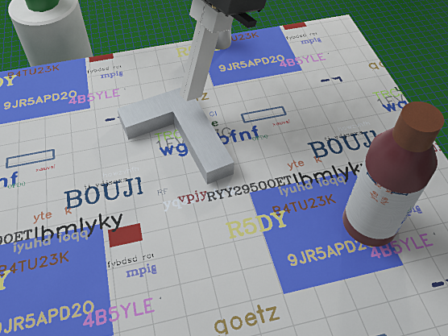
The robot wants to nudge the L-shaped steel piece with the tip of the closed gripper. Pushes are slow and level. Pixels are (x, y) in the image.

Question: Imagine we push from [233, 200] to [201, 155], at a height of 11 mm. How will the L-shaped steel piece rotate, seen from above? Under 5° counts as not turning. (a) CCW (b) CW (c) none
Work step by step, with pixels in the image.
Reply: In the image, it goes mostly up.
The center of mass is at [180, 126].
The push's line passes through the center of mass.
Pushing up, through the center of mass, slides it with almost no turn.
Answer: c
